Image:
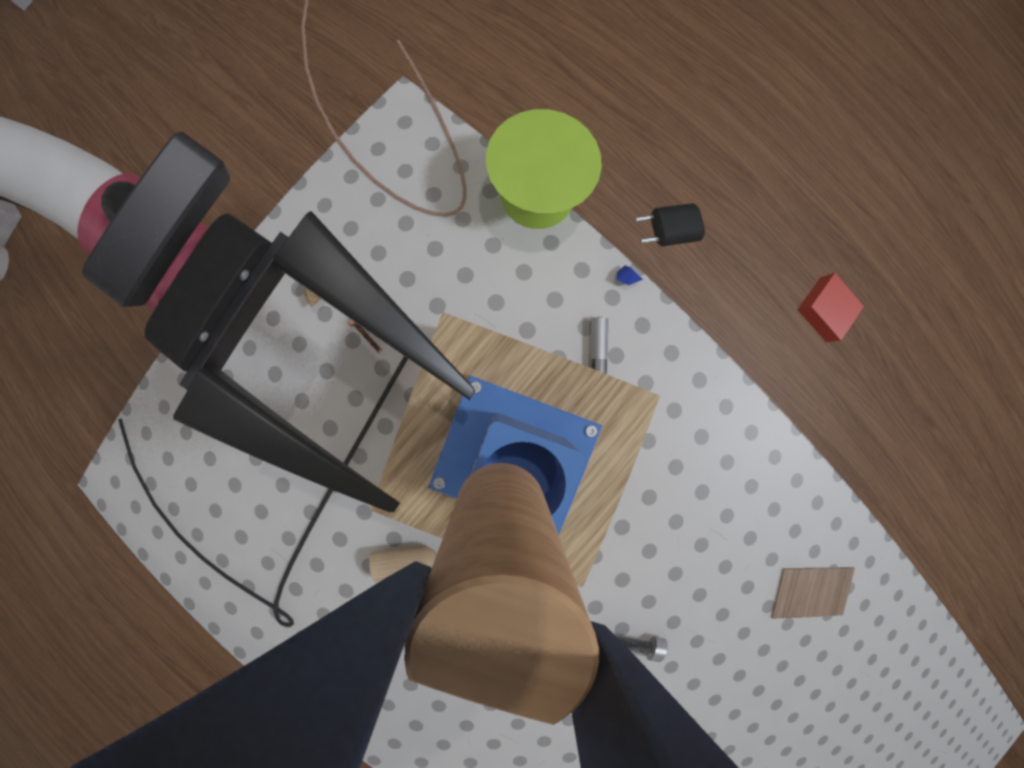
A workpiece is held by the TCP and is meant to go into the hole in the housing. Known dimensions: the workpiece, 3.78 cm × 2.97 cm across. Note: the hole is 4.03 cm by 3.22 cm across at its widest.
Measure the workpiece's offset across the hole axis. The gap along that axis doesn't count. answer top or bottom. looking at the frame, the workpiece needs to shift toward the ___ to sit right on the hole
top

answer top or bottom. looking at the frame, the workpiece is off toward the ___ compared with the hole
bottom

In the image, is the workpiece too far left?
Yes

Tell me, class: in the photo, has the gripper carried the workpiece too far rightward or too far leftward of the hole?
It has carried it too far leftward.

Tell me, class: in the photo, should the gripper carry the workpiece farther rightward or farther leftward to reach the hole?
It should carry it farther rightward.
